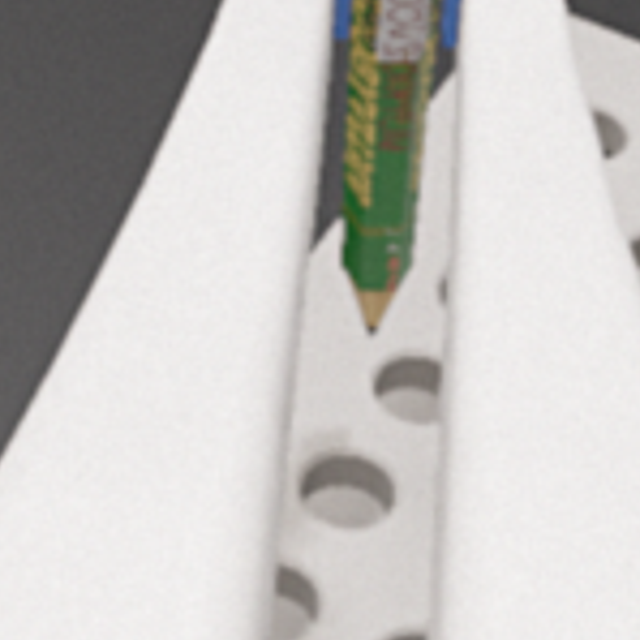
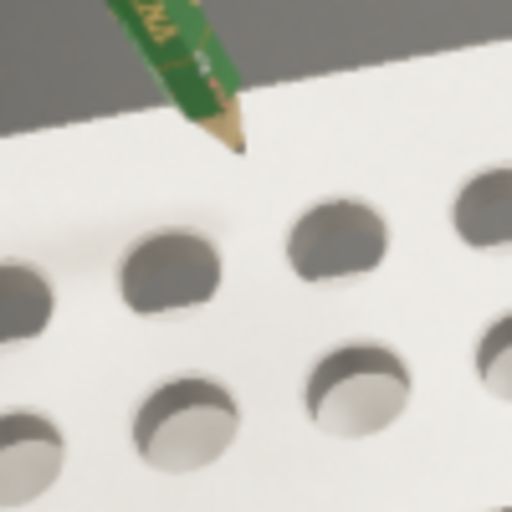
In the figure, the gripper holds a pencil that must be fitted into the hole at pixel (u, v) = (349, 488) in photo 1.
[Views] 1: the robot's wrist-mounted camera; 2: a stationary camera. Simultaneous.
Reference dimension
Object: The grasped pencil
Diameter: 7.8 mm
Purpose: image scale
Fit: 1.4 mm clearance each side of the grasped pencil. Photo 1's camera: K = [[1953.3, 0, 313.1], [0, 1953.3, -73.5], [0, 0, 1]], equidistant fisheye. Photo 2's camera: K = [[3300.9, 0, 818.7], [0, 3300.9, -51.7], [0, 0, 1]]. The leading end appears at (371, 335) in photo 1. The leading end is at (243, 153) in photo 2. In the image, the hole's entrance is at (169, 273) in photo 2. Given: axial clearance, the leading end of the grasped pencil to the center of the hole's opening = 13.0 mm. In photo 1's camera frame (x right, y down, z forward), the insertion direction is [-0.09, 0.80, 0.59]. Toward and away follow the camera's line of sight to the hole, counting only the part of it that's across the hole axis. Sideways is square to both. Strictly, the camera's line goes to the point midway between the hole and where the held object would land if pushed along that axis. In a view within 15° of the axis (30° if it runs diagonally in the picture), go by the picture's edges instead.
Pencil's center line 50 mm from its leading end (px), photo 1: (395, 12)
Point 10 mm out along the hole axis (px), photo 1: (358, 432)
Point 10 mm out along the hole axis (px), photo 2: (148, 225)
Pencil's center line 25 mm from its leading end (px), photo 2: (163, 22)
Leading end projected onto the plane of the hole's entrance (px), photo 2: (266, 218)
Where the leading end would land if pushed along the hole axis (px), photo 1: (358, 409)
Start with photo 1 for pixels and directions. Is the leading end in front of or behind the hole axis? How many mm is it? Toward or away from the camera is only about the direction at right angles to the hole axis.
Behind, 11.5 mm
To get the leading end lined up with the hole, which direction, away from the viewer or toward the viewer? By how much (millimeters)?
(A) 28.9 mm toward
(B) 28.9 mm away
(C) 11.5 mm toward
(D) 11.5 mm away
C
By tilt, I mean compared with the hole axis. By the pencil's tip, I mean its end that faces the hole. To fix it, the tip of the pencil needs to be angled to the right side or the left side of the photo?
It needs to be angled to the left side.
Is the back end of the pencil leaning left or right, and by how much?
Left, 3°
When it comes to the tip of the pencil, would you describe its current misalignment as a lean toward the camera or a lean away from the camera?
Away
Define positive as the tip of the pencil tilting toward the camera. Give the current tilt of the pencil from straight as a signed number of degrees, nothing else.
-6
